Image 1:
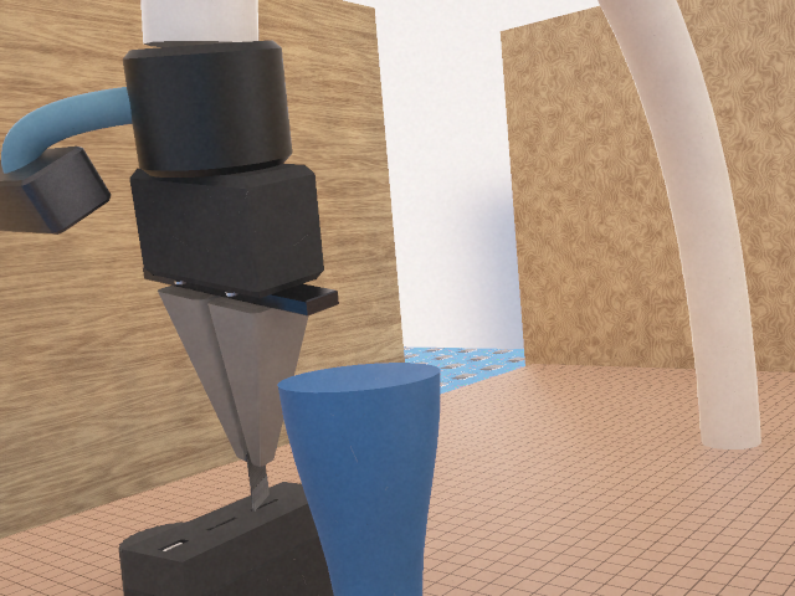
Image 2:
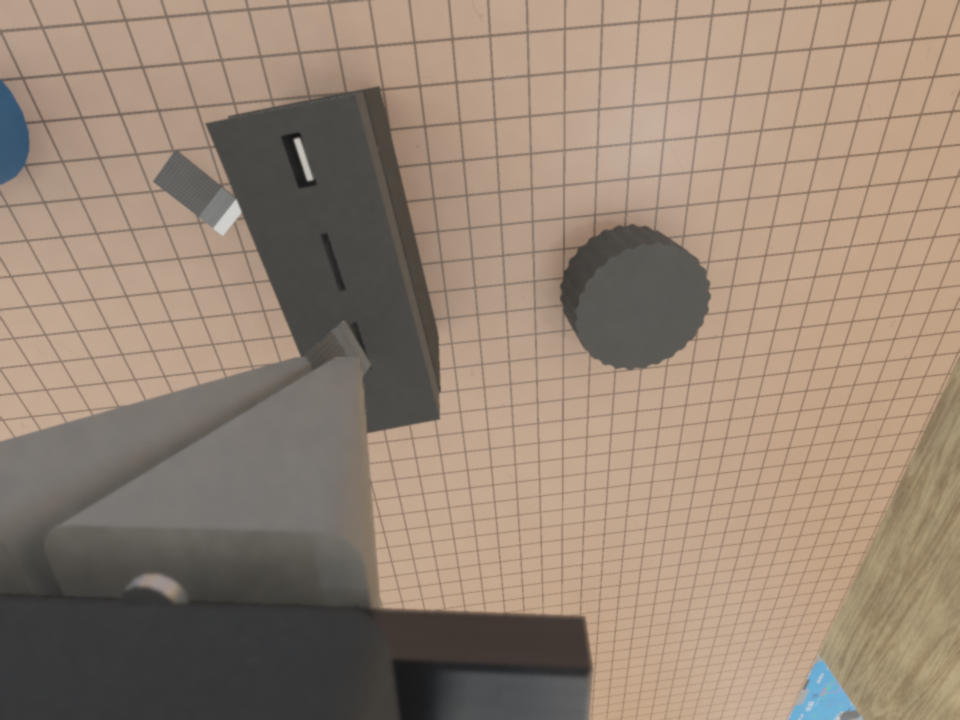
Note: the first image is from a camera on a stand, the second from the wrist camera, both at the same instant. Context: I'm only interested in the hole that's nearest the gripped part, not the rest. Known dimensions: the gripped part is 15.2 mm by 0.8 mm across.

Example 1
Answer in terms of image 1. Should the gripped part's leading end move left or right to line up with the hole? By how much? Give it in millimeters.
right, 1.3 mm
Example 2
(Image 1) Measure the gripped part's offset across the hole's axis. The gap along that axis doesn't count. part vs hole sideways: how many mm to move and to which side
1.3 mm, right
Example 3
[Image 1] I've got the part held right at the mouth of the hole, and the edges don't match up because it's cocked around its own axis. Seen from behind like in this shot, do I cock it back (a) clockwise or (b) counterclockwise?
a
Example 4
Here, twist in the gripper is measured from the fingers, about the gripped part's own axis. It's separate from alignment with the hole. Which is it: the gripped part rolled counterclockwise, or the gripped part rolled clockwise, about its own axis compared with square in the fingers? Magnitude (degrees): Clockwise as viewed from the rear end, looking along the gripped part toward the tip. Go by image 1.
counterclockwise, 24°
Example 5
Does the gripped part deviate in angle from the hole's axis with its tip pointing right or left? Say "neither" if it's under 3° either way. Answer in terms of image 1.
neither
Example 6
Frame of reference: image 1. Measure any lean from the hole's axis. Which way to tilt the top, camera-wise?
Away from the camera.
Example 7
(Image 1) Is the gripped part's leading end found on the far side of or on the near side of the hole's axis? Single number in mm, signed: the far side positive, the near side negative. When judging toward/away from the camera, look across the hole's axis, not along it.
-1.8
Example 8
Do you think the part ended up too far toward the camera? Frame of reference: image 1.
Yes
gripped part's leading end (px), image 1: (261, 502)
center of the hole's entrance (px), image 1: (264, 504)
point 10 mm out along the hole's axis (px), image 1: (262, 483)
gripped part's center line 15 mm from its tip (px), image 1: (257, 472)
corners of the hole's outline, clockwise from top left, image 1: (250, 510), (275, 499), (278, 499), (253, 510)
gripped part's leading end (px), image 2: (357, 343)
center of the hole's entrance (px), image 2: (361, 347)
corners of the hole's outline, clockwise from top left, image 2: (350, 323), (356, 322), (371, 369), (365, 370)
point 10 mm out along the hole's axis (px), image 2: (357, 364)
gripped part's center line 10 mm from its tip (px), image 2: (346, 355)
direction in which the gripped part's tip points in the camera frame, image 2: [0.07, -0.37, 0.93]
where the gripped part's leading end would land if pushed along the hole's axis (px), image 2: (357, 340)
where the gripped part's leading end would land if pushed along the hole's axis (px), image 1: (261, 506)
